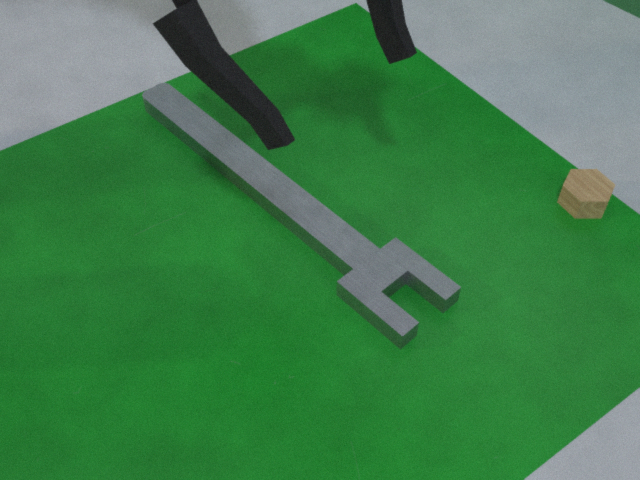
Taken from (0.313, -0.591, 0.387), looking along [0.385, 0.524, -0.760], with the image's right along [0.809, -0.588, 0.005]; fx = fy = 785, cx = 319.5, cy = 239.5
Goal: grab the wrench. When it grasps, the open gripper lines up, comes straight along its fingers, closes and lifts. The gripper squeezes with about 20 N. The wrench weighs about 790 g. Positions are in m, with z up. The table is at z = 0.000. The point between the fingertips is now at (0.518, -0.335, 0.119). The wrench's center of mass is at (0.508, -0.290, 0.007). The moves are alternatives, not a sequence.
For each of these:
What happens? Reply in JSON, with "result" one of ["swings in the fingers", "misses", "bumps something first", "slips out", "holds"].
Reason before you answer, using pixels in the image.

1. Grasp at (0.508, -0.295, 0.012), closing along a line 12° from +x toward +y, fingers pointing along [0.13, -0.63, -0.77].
Open fingertips: (242, 240) and (338, 165)
Their height above the table: 0.012 m
Way in: clear.
The fingers overlap it by 0.010 m from their tips.
Width at the pads: 0.024 m
Once gripped, the pads press on it about 5° from head-on.
Weight: about 790 g
Center of mass: (287, 202)
The pads can hold that.
Answer: {"result": "holds"}

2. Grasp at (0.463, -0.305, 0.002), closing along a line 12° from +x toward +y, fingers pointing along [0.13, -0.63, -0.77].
Open fingertips: (189, 294) and (292, 212)
Their height above the table: 0.002 m
Way in: a finger hits the wrench at (269, 184).
Answer: {"result": "bumps something first"}
